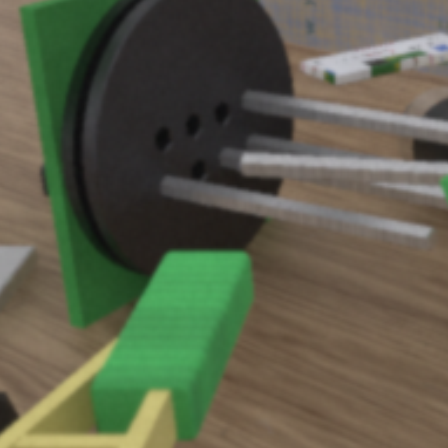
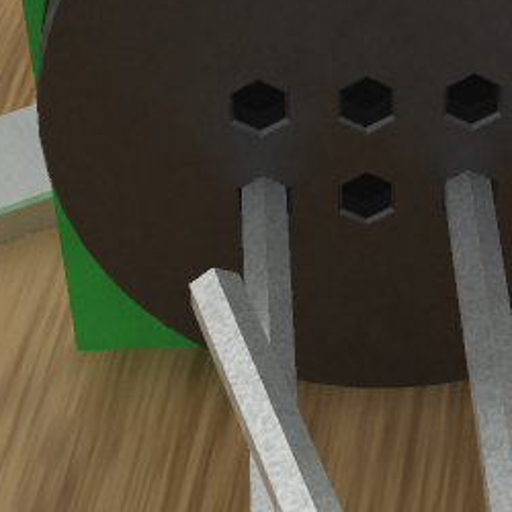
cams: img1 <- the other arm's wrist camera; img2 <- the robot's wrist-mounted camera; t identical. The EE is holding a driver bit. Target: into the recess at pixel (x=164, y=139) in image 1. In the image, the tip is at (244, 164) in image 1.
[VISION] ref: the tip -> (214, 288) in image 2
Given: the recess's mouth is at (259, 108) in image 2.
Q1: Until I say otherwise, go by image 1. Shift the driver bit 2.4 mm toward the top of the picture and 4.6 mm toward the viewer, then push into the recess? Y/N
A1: No. That move goes the wrong way. Swing the driver bit's tail end 7 degrees toward the bottom of the picture and 13 degrees toward the viewer, pivoting on its tip. Move the driver bit 2.4 mm toward the top of the picture and 4.6 mm away from the viewer. Then slide it straight in.
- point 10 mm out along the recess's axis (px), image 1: (196, 145)
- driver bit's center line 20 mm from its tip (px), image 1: (325, 168)
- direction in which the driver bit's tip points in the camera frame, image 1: [-0.98, -0.06, 0.19]
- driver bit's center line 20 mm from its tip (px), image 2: (271, 422)
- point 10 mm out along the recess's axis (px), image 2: (261, 166)
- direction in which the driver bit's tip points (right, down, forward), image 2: [-0.32, -0.73, 0.60]
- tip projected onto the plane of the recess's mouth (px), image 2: (211, 111)
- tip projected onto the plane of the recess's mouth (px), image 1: (150, 146)
